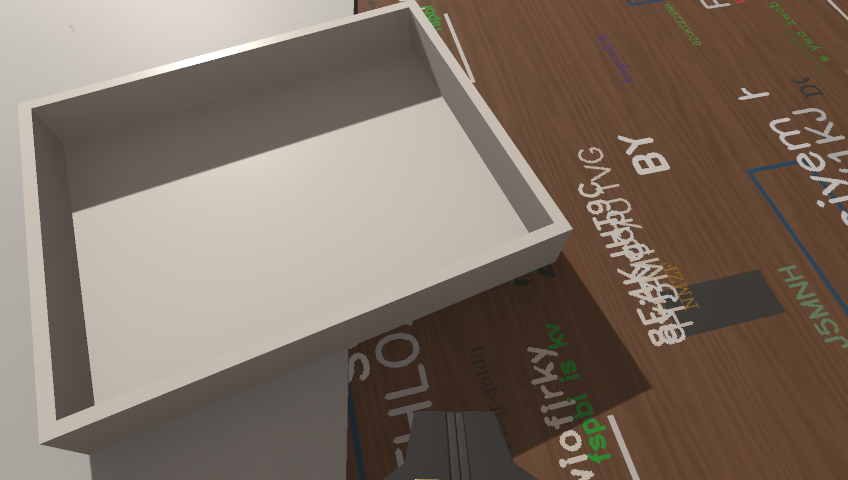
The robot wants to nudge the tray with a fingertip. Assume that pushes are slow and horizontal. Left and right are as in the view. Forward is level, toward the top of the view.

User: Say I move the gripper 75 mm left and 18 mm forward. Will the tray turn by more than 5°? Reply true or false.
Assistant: true

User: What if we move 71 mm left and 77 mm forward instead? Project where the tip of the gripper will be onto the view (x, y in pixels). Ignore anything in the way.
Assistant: [239, 187]

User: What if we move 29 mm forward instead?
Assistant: [451, 321]
